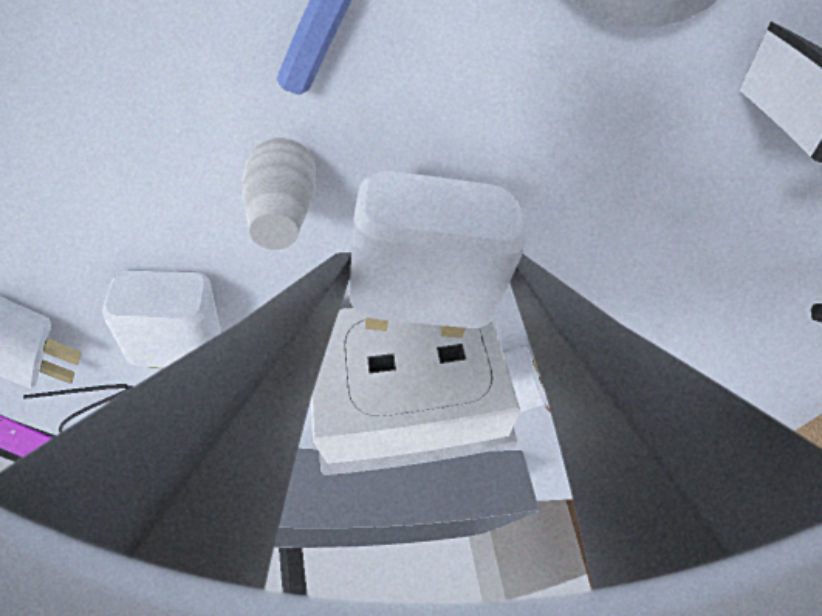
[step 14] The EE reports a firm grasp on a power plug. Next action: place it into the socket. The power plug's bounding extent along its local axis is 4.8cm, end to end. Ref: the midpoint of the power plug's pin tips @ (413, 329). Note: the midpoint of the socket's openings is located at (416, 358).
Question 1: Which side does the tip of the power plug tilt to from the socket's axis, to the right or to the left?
Left
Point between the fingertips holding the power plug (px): (429, 258)
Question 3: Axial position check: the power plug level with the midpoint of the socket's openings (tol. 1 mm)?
No
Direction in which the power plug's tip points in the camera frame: [-0.16, 0.68, 0.71]
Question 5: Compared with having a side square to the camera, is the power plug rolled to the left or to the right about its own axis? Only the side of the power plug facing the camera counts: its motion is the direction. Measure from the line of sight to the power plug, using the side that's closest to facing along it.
Right
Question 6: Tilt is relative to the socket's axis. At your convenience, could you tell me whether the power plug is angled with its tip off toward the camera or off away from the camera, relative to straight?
Toward
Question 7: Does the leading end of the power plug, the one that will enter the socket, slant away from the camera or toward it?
toward
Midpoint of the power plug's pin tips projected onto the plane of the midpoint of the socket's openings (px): (414, 351)
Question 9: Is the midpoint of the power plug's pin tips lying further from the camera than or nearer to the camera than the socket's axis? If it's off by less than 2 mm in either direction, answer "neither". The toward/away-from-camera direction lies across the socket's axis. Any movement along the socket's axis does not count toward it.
Further
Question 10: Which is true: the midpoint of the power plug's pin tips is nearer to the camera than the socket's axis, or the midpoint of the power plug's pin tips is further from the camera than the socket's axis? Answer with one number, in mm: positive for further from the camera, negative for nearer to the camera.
+2.6
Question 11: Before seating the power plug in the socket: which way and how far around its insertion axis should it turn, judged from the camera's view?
counterclockwise 10°
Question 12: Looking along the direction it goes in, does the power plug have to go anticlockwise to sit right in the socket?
Yes
